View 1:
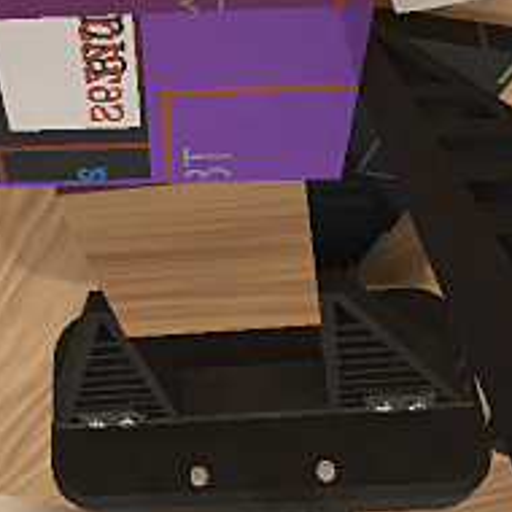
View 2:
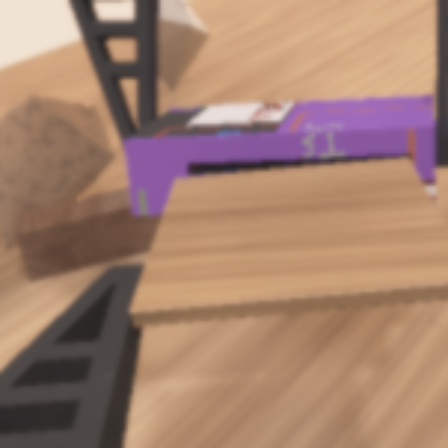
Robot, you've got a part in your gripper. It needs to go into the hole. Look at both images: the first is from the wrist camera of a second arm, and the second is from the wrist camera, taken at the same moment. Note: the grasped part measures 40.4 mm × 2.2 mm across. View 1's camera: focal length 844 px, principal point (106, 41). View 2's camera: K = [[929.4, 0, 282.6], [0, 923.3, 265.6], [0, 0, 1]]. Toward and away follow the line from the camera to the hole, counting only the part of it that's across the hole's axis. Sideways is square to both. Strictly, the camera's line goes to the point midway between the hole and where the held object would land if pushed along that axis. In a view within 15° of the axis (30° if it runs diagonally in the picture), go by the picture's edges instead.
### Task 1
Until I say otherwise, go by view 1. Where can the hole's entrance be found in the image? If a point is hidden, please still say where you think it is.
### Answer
(174, 151)
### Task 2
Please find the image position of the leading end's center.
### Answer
(175, 178)
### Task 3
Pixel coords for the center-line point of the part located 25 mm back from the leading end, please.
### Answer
(198, 253)
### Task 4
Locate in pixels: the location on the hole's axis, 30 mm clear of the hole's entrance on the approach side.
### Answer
(178, 254)
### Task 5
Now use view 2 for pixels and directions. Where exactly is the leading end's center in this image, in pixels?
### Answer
(292, 174)
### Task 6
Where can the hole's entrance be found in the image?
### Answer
(297, 165)
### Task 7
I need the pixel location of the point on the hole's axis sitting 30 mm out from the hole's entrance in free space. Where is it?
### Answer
(271, 211)
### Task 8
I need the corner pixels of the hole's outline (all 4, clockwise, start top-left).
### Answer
(186, 163), (411, 153), (412, 167), (187, 176)
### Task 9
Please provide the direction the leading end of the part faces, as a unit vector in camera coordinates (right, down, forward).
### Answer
[-0.01, -0.37, 0.93]
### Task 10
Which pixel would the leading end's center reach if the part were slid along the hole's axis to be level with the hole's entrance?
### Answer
(297, 165)
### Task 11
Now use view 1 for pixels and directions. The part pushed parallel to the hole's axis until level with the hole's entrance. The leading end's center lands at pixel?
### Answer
(174, 152)
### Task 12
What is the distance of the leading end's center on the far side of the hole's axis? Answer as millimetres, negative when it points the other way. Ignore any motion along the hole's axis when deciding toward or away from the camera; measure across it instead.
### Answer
0.0
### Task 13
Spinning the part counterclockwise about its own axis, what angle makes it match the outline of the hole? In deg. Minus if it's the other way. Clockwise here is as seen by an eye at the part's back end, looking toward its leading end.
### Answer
-1
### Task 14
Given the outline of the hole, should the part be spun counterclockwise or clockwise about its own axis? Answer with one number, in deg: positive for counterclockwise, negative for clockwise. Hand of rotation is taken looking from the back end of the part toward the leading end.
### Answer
-1
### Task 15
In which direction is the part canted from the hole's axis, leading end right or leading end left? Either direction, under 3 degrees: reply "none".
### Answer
Left
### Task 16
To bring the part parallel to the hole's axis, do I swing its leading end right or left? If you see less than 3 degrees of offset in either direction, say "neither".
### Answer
Right
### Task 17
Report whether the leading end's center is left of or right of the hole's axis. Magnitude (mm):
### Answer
0.0 mm
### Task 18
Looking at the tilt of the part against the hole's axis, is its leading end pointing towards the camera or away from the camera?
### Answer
Towards
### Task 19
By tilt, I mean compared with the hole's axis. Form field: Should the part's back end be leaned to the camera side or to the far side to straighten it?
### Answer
The back end should be leaned 2° to the camera side.
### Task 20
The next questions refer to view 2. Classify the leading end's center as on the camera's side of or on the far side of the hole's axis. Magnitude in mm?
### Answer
0.0 mm
